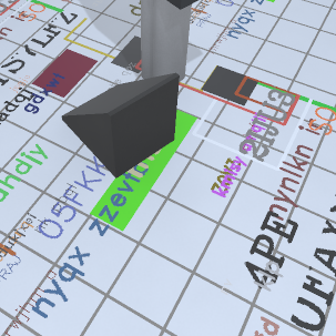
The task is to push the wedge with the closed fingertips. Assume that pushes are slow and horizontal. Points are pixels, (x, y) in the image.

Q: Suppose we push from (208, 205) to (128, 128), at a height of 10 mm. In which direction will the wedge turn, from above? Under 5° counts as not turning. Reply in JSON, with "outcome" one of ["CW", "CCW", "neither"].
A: {"outcome": "neither"}
